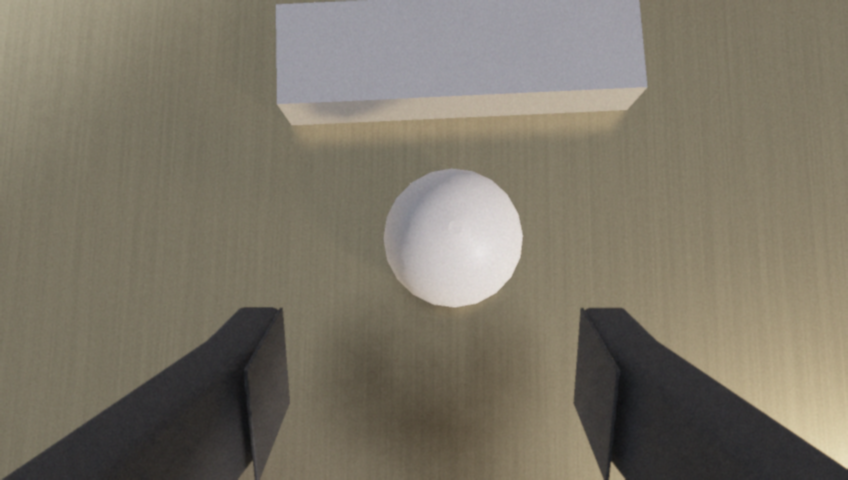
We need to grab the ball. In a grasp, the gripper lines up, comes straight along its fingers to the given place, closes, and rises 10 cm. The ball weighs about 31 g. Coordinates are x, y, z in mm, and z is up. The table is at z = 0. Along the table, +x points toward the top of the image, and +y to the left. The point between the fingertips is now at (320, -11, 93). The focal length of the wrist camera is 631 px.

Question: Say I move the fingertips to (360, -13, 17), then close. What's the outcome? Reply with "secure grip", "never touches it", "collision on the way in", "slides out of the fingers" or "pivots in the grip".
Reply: secure grip

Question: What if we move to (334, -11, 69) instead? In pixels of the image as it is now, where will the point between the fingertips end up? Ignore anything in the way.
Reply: (431, 296)

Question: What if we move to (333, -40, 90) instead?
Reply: (556, 298)

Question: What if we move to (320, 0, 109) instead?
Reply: (374, 356)

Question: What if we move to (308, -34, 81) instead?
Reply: (526, 403)

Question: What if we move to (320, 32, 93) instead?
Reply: (236, 356)

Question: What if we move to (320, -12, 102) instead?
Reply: (433, 358)
